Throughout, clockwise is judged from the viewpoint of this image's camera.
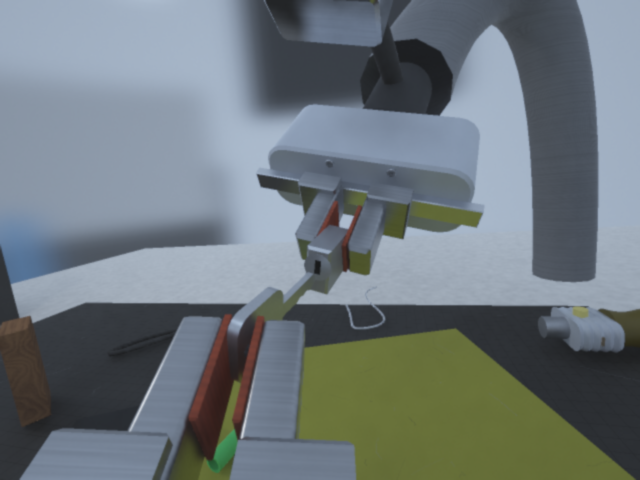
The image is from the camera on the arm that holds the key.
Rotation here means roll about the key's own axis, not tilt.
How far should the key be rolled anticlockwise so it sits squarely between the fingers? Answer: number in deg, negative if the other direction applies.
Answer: 2
